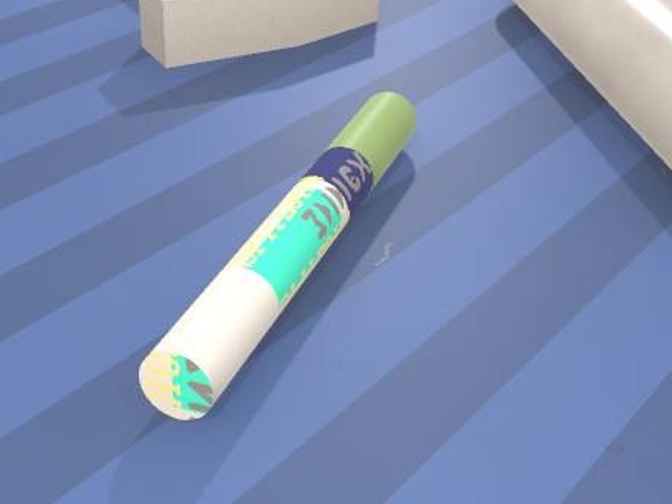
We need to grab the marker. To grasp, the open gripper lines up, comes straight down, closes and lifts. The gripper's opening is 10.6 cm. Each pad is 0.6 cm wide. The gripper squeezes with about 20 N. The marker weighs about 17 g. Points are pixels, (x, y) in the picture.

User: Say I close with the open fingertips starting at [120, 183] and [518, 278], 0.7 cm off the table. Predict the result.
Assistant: It's held firmly, and lifts cleanly.
